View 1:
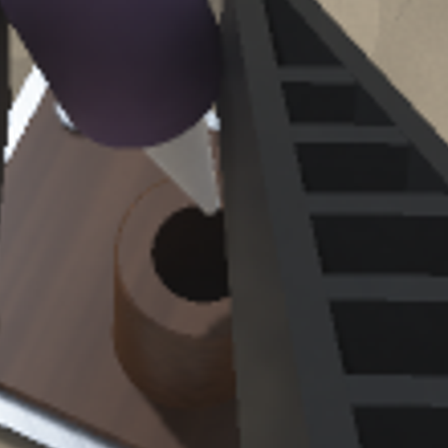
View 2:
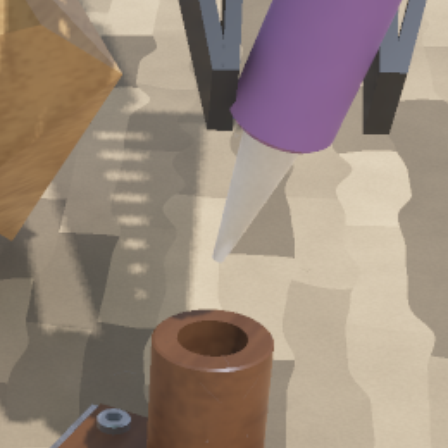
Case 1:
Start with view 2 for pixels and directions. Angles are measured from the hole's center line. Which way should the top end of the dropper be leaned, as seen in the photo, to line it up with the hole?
Left

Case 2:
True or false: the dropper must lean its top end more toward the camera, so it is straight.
False

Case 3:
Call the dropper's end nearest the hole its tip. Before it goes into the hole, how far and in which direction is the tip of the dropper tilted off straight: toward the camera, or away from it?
7° away from the camera

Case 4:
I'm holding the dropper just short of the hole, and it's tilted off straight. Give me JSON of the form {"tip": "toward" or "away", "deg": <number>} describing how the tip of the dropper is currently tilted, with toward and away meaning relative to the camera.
{"tip": "away", "deg": 7}
